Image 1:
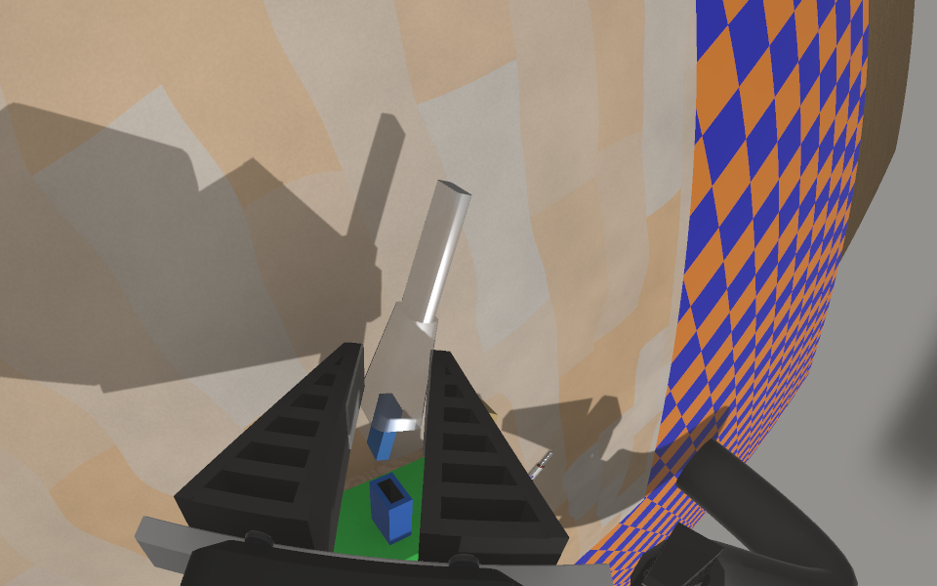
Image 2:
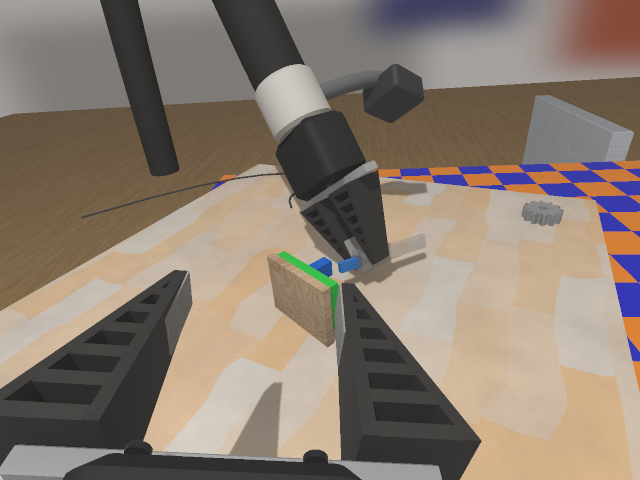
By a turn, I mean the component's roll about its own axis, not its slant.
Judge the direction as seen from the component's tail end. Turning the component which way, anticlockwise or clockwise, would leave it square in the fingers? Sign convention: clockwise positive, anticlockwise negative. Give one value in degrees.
28
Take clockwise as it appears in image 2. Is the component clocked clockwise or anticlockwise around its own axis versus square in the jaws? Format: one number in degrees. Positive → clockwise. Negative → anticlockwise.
28
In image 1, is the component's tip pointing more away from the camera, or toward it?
away
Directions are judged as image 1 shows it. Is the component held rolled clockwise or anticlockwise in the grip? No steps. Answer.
anticlockwise
